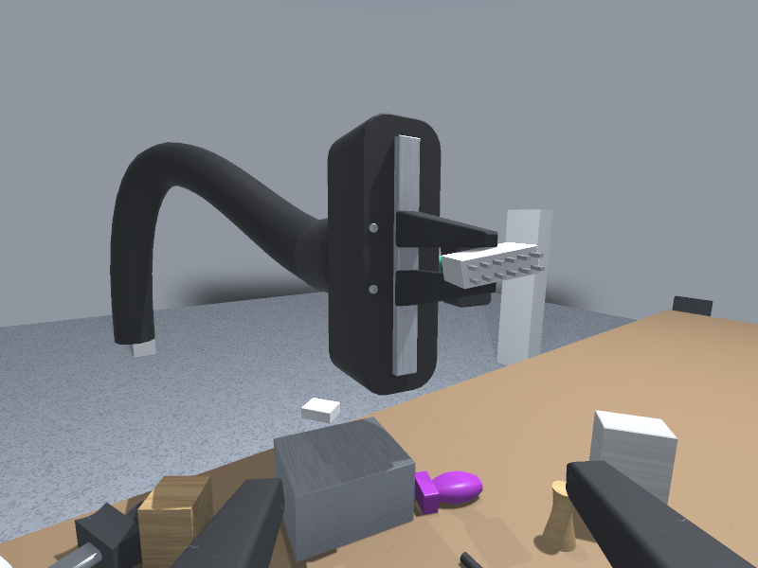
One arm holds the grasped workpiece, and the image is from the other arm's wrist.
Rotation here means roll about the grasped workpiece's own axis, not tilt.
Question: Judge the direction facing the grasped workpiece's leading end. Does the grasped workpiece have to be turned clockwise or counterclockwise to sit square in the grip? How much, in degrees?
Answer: 11° clockwise

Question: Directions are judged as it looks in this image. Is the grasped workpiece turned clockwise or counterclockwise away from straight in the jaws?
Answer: Counterclockwise

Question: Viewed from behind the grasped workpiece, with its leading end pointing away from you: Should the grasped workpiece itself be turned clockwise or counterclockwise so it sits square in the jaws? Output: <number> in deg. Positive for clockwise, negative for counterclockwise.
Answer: -11
